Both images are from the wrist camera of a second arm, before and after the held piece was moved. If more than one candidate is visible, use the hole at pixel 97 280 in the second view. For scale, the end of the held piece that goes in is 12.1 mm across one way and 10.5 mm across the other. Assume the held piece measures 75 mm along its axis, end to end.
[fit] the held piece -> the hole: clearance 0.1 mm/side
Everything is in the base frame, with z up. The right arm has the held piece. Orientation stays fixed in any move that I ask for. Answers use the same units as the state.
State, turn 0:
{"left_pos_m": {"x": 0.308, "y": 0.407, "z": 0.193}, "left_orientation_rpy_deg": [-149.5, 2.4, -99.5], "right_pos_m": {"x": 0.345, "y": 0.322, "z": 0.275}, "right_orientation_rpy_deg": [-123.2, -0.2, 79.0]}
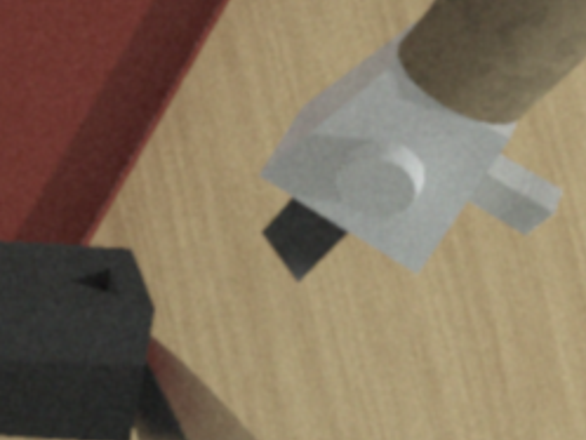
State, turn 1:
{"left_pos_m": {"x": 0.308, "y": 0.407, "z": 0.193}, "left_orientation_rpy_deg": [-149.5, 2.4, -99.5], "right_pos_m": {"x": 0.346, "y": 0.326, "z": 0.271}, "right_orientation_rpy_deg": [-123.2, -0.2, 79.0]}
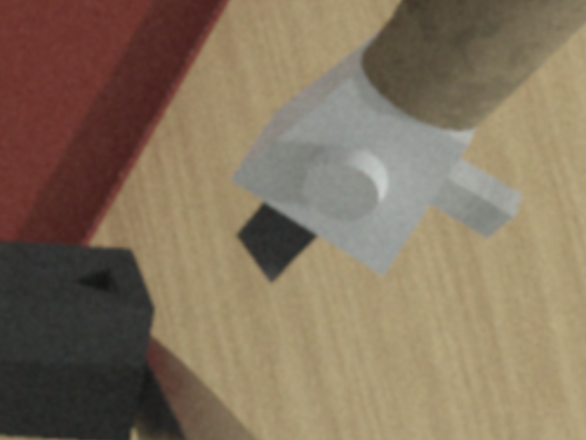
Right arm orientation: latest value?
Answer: [-123.2, -0.2, 79.0]

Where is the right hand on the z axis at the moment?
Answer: 0.271
